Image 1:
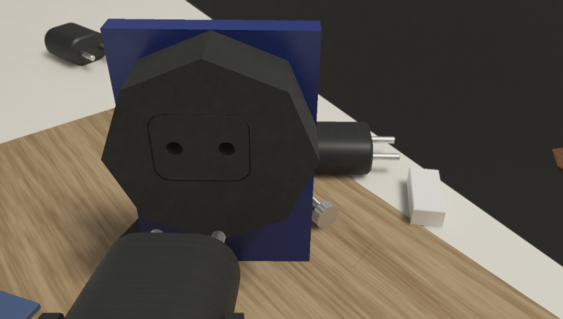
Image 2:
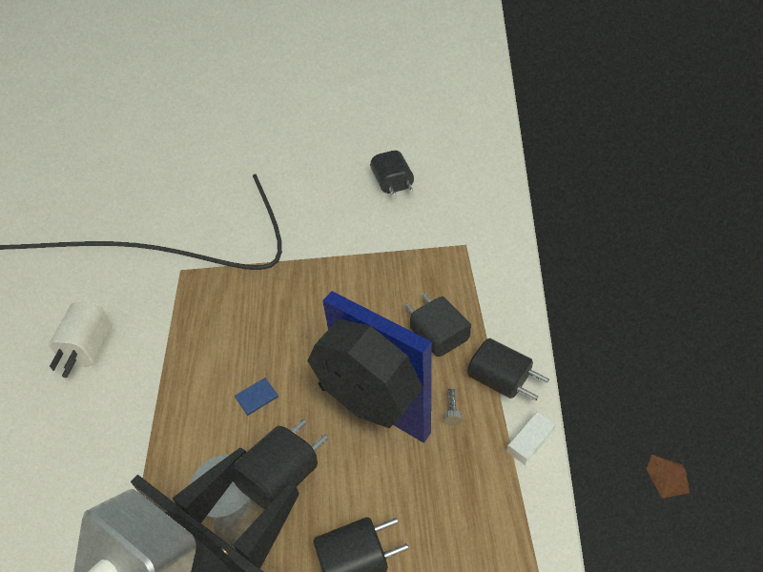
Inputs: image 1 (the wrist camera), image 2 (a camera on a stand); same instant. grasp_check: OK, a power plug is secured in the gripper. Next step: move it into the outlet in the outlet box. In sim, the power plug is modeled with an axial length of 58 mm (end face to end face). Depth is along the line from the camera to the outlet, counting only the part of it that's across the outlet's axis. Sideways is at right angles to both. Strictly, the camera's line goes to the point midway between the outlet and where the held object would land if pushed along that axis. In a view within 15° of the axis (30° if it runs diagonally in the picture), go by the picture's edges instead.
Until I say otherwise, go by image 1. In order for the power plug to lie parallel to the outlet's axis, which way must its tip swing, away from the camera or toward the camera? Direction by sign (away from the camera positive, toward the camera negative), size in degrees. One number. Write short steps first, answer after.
If it were straight, the power plug would be seen about 44° from end-on
It's seen about 34° from end-on
Its tail end leans 44 - 34 = 10° toward the camera, so its tip points away from the camera
So: -10

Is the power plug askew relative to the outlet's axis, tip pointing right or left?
Right

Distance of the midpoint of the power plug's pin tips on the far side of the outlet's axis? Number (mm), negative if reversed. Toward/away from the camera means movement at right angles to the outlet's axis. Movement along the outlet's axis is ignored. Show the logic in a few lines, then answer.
Image 1: tip at (188, 235), outlet at (200, 149)
Image 2: tip at (315, 428), outlet at (348, 381)
Let g be the gap along the axis, d the offset away from image 1's camera, and s the offset to the right in image 1
s ≈ 2.7 mm
In image 1 it looks 26.5 mm out along the axis: 0.57 g + 0.82 d - 0.01 s = 26.5
In image 2 it looks 37.5 mm out along the axis: 0.92 g + 0.39 d - 0.06 s = 37.5
Solving: g = 38.6 mm, d = 5.5 mm
So: 5.5

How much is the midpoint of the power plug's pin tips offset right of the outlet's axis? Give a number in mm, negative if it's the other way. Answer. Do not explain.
2.7

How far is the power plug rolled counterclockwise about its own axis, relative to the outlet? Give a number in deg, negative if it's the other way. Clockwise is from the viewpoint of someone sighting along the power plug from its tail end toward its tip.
1
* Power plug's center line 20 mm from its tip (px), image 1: (172, 274)
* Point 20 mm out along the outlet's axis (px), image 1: (191, 182)
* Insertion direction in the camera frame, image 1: [0.00, -0.57, 0.82]
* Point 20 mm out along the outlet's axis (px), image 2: (330, 402)
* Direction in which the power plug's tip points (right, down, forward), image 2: [0.60, -0.48, 0.64]
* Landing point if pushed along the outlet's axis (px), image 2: (350, 386)
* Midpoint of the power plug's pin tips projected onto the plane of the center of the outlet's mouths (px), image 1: (204, 163)
